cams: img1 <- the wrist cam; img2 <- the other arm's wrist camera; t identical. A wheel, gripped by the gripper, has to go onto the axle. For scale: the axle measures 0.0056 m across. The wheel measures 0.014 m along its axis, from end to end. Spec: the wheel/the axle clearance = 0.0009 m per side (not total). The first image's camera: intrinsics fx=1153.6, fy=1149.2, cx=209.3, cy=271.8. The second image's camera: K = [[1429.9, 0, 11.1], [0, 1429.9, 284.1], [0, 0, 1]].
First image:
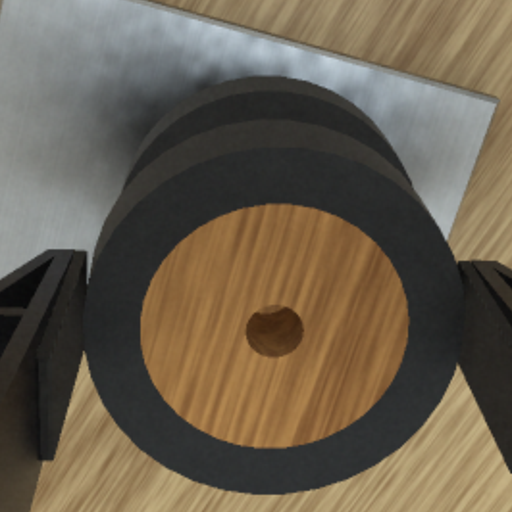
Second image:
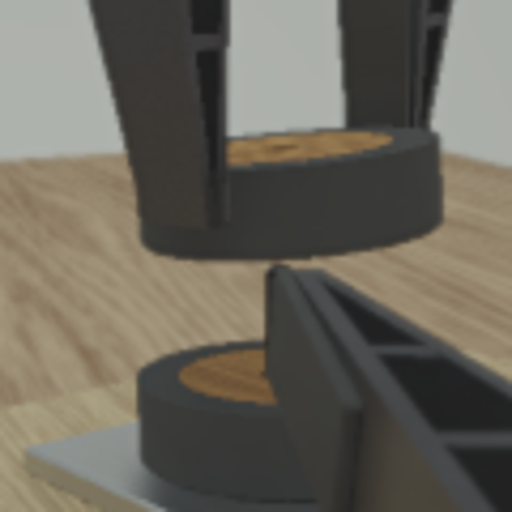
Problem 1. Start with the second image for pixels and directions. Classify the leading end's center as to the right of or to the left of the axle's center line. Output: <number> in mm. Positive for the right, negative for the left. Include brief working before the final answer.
Leading end at (289, 232), axle at (280, 265)
Gap along the axis ≈ 5.3 mm
Pushed straight on, it lands at (289, 265)
Its miss has a component of 8.8 px to the right
Scale that way ≈ 6.28 px/mm
Offset = 8.8 / 6.28 = 1.4 mm
=> 1.4
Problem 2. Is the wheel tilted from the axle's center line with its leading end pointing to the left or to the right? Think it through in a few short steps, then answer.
Leading end at (289, 232)
10 mm back along its center line: (284, 171)
If it were straight, that would be at (288, 171)
The difference has a component of 3.5 px to the left
At about 6.36 px/mm, that's 3.5 / 6.36 = 0.6 mm
Its rear end leans asin(0.6 / 10) = 3° that way, so its leading end points to the right
=> Right
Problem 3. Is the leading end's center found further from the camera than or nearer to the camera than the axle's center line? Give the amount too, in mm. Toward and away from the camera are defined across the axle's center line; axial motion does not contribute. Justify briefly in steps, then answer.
The second image: leading end at (289, 232), axle at (280, 265)
The first image: leading end at (266, 289), axle at (272, 282)
Let g be the gap along the axis, d the offset away from the second image's camera, and s the offset to the right in the second image
s ≈ 1.4 mm
In the second image it looks 5.3 mm out along the axis: 0.98 g + 0.19 d = 5.3
In the first image it looks -0.9 mm across the axis (right is positive): -0.9 d - 0.44 s = -0.9
Solving: g = 5.3 mm, d = 0.3 mm
=> 0.3 mm further
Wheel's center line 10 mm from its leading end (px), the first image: (272, 319)
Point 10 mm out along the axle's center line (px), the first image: (275, 308)
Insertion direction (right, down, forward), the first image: [0.01, -0.33, 0.94]
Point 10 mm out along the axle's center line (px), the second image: (279, 204)
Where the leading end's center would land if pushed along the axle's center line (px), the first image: (265, 276)
